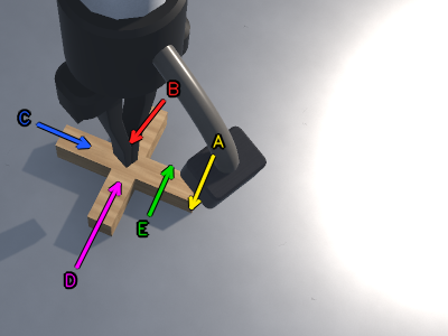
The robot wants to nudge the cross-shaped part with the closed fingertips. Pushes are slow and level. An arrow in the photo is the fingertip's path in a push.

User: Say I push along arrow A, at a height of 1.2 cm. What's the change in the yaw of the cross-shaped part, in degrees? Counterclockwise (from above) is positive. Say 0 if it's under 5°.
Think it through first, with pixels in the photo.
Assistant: The push goes from (213, 156) to (191, 207).
In the photo, it goes mostly down.
The center of mass is at (128, 168).
The push's line passes right of the center of mass.
Pushing down, right of the center of mass, turns it clockwise.
Answer: -20
